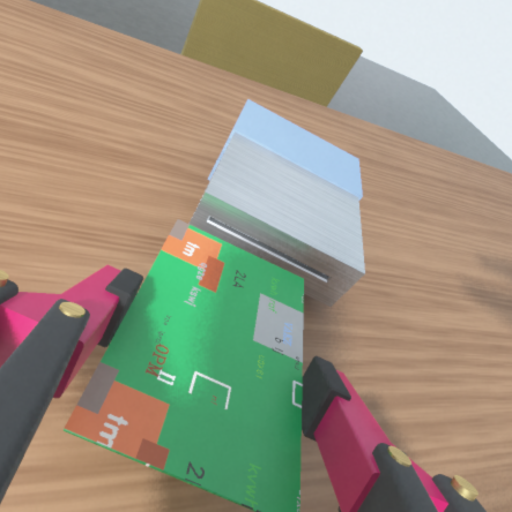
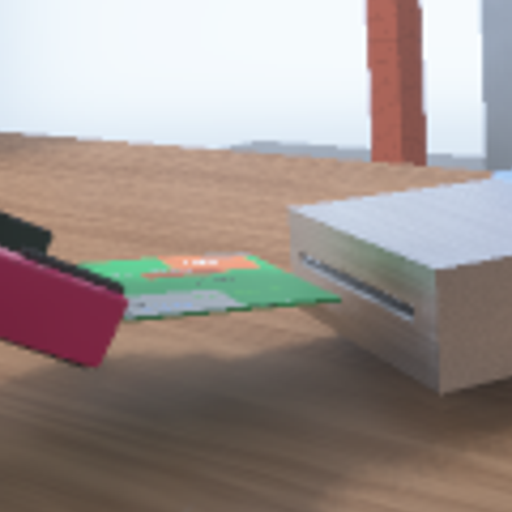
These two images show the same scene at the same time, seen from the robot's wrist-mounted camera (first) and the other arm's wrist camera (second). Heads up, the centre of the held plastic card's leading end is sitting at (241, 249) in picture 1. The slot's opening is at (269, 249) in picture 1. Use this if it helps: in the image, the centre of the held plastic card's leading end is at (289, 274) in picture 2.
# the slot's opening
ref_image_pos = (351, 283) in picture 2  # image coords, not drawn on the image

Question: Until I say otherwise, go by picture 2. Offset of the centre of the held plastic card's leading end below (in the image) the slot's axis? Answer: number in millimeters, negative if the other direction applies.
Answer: -4.3
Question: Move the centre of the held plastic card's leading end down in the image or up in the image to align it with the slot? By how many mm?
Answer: 4.3 mm down
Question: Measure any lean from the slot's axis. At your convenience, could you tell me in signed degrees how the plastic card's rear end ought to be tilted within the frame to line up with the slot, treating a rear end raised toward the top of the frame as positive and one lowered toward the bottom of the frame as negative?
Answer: -5°
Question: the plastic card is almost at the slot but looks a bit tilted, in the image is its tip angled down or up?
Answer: its tip is angled down.
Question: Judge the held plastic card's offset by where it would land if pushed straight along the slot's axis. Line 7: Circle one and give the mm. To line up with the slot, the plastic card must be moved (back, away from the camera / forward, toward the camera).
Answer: Forward, toward the camera, 10.9 mm
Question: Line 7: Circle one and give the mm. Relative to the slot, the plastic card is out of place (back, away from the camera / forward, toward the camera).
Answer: Back, away from the camera, 10.9 mm
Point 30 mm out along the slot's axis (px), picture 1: (258, 303)
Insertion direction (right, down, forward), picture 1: [0.22, -0.59, 0.77]
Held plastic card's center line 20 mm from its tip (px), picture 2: (198, 281)
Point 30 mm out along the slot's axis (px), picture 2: (214, 309)
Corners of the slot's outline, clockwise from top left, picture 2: (301, 254), (411, 308), (411, 318), (301, 262)
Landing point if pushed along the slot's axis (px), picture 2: (328, 267)
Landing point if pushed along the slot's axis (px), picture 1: (245, 235)
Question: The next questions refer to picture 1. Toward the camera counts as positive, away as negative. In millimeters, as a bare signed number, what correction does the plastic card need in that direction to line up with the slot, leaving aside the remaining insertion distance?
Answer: -4.4
